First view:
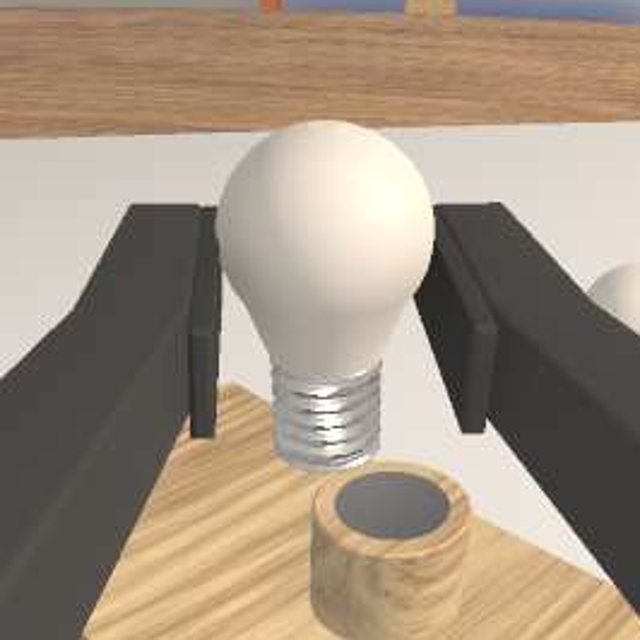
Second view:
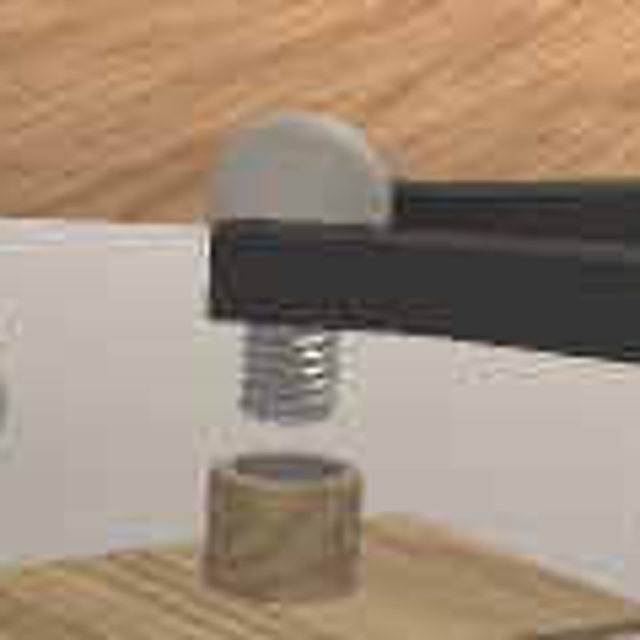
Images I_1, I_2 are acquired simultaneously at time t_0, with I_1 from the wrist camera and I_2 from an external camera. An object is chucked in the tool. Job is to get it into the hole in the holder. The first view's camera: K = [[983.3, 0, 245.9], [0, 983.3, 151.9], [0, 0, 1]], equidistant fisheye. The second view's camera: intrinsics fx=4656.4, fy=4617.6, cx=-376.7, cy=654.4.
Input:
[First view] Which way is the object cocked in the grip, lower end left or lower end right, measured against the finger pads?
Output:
Right
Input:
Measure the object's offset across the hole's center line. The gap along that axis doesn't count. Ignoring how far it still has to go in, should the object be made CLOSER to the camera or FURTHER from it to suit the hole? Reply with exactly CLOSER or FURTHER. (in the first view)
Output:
FURTHER
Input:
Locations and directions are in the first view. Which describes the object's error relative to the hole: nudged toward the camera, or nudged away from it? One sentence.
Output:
It's nudged toward the camera.
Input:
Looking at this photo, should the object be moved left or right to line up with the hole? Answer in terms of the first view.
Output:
It should be moved right.
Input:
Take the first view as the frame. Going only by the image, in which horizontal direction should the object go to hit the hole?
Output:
Rightward
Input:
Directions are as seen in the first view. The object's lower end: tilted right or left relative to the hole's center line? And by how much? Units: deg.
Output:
1° right
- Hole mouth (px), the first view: (392, 504)
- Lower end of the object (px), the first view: (326, 445)
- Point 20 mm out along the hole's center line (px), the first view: (401, 354)
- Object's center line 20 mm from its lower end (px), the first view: (325, 280)
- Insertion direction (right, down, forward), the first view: [0.02, 0.96, 0.29]
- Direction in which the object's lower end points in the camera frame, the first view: [0.04, 0.96, 0.29]
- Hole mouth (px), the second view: (286, 468)
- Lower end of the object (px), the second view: (287, 412)
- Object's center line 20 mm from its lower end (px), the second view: (295, 249)
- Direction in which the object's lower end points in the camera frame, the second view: [0.00, 0.95, 0.31]
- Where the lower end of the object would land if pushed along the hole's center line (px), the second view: (284, 484)
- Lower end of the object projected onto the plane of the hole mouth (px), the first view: (325, 509)
